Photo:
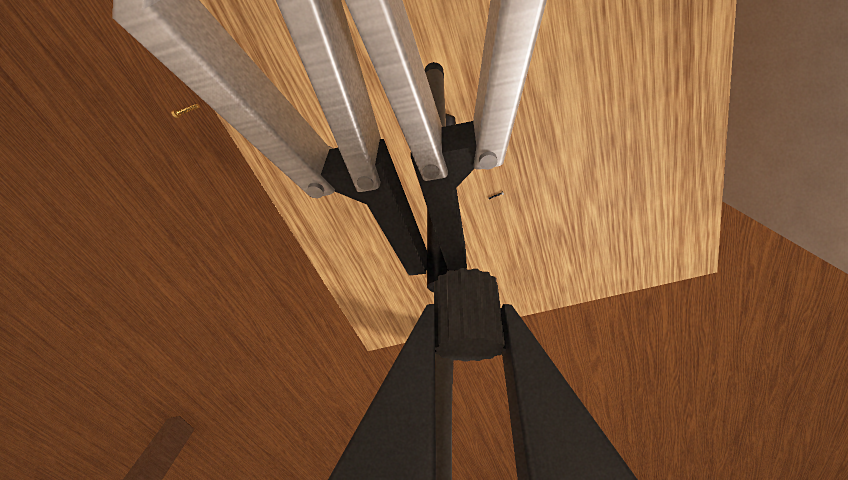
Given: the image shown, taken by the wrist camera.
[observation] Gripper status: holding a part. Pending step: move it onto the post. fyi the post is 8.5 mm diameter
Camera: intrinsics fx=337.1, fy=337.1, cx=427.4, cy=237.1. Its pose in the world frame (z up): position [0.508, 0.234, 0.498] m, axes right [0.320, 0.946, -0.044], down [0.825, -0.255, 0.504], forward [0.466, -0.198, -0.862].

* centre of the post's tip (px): (438, 289)
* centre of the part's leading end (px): (465, 284)
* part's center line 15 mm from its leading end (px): (467, 324)
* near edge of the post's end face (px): (437, 285)
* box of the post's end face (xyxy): [429, 285, 446, 293]
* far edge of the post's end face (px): (438, 293)
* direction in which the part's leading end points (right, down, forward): [0.01, -0.80, 0.60]
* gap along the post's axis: 1.5 mm
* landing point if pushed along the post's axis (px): (465, 280)
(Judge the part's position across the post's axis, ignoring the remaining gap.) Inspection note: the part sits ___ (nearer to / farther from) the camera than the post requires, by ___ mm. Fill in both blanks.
Nearer to, 5.9 mm
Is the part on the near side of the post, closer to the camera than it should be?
Yes
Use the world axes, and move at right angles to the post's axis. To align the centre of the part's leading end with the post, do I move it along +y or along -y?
-y
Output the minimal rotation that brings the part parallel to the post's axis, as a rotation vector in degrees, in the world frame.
[0, 1, 0]
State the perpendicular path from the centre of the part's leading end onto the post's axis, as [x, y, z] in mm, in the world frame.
[2.7, -11.2, -2.3]
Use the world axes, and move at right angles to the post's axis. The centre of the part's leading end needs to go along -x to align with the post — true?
no
